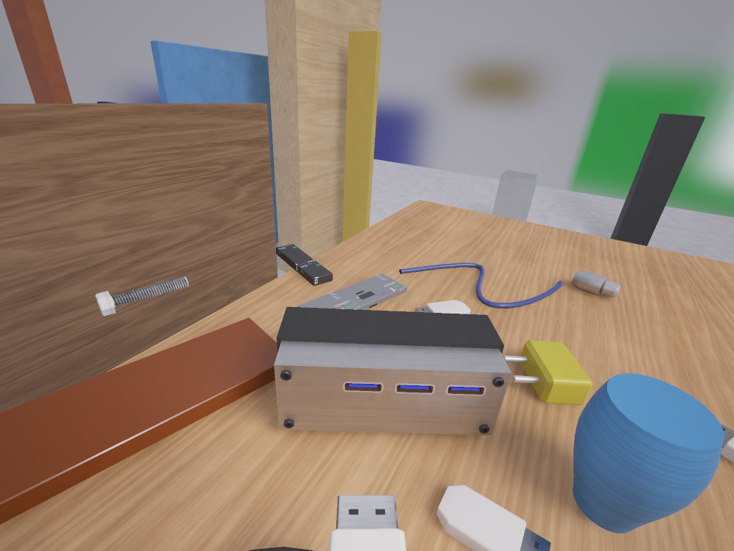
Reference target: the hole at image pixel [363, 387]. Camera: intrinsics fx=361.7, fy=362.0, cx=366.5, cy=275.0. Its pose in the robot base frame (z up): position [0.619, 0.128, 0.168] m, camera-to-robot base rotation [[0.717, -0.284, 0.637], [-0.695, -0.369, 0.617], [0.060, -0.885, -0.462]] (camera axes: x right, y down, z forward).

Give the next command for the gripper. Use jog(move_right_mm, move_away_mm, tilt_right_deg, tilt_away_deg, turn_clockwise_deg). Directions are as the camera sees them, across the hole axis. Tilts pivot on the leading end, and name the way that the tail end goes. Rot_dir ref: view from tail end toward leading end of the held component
jog(-0.7, 19.3, 0, 0, 2)
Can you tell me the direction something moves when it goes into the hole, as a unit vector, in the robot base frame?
[0.68, 0.73, 0.00]
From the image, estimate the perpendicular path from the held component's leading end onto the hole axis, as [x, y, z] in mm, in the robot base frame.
[0.4, -0.4, -19.3]
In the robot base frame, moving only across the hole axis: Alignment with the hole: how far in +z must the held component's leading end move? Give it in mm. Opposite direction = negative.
-19.3
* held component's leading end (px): (366, 498)
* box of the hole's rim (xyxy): [344, 383, 381, 391]
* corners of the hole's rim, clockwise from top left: (344, 383), (381, 384), (381, 391), (344, 390)
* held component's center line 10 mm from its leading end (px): (367, 535)
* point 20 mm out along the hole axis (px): (363, 420)
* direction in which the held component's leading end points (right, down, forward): [-0.02, -0.46, 0.89]
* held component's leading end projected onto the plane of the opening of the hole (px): (364, 356)
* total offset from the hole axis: 19.3 mm
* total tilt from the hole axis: 0.0 degrees
